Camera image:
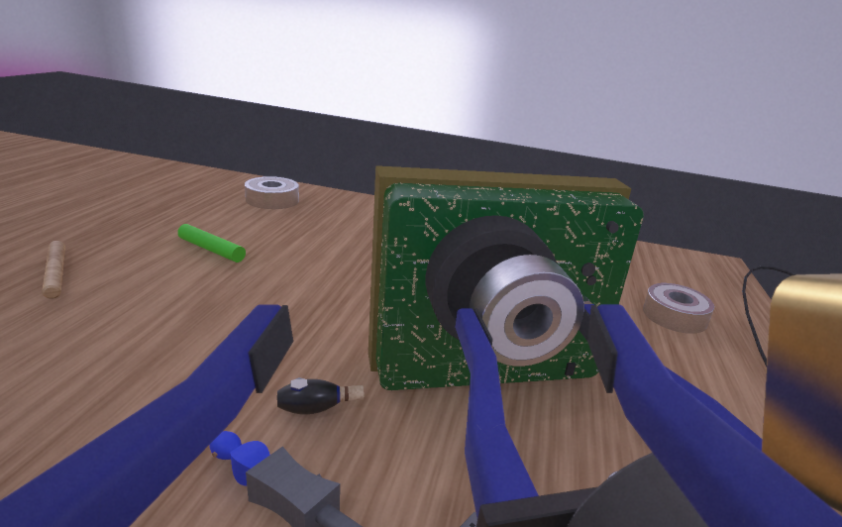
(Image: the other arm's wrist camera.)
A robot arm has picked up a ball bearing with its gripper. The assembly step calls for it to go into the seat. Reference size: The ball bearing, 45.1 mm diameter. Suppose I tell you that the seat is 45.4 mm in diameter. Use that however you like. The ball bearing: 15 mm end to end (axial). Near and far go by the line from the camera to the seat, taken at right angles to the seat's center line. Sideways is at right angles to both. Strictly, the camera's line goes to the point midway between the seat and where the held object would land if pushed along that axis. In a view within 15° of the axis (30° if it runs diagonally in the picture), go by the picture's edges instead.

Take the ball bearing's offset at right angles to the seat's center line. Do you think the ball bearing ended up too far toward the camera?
No
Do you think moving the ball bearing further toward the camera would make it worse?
No
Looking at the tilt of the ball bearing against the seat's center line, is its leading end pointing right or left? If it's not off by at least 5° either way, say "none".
none
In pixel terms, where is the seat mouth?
(497, 291)
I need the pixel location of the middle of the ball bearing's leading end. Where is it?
(520, 302)
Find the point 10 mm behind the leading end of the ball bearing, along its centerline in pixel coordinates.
(528, 314)
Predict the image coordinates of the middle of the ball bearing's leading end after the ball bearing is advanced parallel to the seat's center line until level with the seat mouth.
(512, 289)
